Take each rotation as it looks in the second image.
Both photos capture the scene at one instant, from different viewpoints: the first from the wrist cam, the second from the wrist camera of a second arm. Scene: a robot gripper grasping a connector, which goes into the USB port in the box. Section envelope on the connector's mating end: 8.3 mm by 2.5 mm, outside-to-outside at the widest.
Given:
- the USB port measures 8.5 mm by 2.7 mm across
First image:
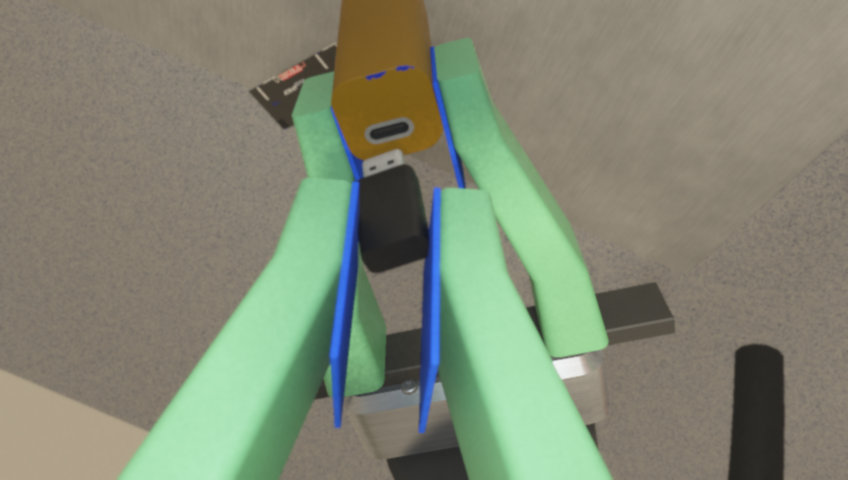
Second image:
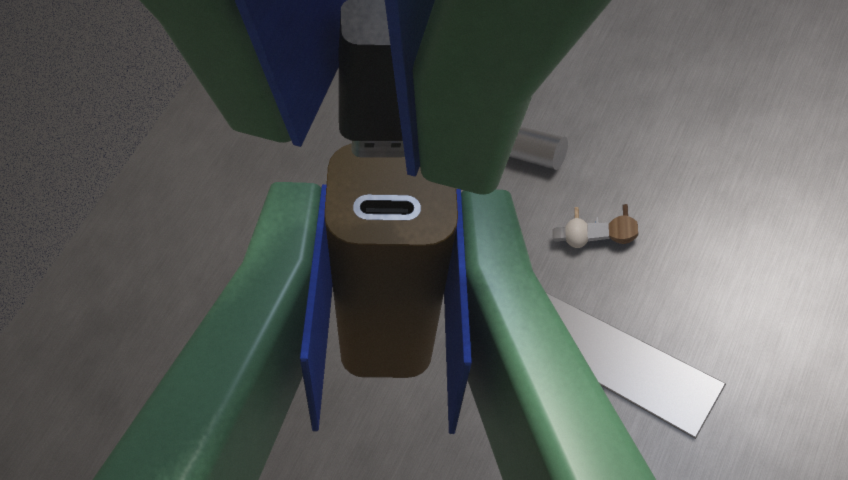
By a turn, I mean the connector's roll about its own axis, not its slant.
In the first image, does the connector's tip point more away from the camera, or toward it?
away
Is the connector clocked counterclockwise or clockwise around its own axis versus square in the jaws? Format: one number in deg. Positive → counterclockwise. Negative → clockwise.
+23
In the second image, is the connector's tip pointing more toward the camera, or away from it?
away
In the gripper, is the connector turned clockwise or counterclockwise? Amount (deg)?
counterclockwise, 23°
